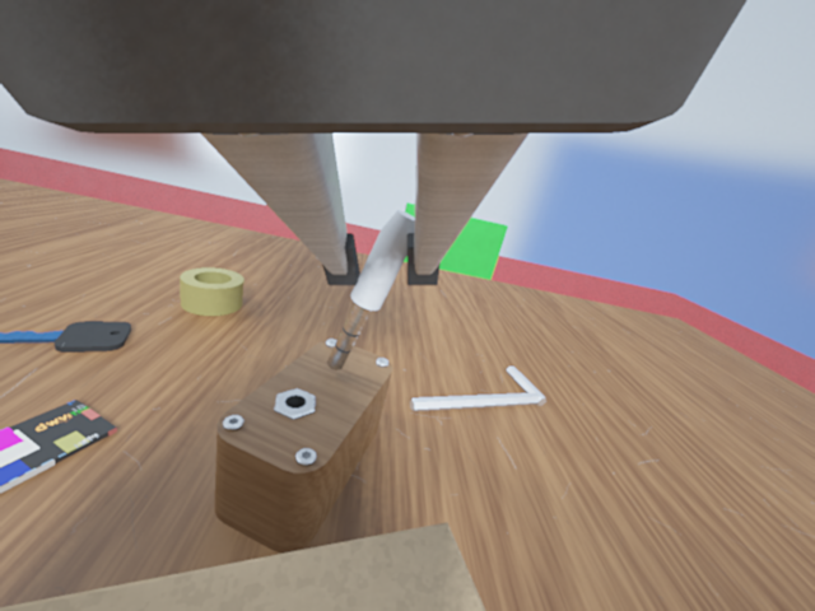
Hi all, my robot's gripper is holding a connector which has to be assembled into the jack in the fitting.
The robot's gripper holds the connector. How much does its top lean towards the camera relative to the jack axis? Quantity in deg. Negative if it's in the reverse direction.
4
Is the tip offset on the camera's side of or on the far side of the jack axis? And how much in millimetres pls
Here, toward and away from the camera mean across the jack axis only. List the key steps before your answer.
Tip at [334, 366], jack at [295, 401]
Gap along the axis ≈ 2.3 mm
Pushed straight in, it lands at [333, 371]
Its miss has a component of 33.8 px away from the camera
Scale that way ≈ 1.78 px/mm
Offset = 33.8 / 1.78 = 19.0 mm
Answer: 19.0 mm to the far side
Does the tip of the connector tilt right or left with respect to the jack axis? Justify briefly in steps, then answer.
Tip at [334, 366]
50 mm back along its center line: [390, 250]
If it were straight, that would be at [356, 238]
The difference has a component of 34.8 px right
At about 3.06 px/mm, that's 34.8 / 3.06 = 11.4 mm
Its top leans asin(11.4 / 50) = 13° that way, so its tip points left
Answer: left
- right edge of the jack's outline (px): [306, 402]
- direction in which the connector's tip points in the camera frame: [-0.44, 0.83, 0.35]
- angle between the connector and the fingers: 39°
